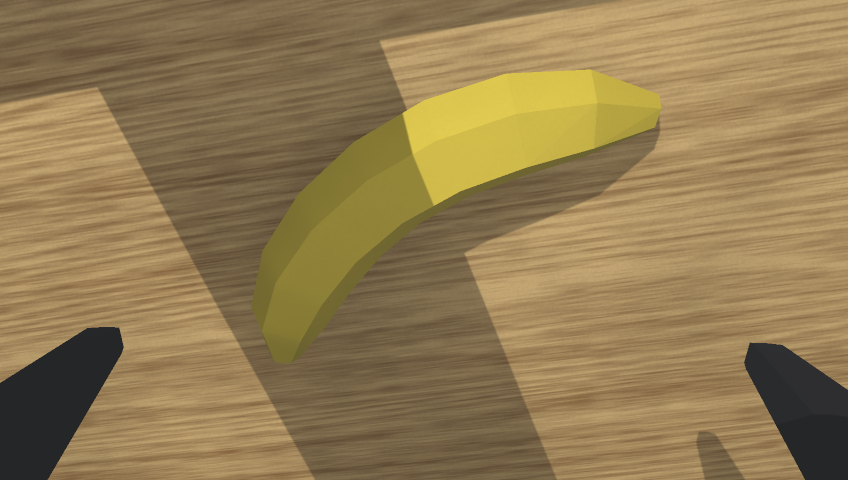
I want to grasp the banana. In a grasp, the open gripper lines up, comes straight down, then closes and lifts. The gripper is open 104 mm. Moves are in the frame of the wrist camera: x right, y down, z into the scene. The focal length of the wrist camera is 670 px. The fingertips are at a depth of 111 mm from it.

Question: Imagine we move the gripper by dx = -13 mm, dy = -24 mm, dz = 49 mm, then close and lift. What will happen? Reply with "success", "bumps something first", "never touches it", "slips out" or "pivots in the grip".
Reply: never touches it

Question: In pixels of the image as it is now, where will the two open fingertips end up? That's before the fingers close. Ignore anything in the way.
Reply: (161, 208) and (593, 217)

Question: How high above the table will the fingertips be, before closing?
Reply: 31 mm

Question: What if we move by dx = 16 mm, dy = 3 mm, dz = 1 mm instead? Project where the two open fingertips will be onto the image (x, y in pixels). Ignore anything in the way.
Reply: (220, 353) and (840, 369)

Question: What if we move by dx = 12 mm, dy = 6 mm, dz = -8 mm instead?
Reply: (174, 382) and (847, 399)
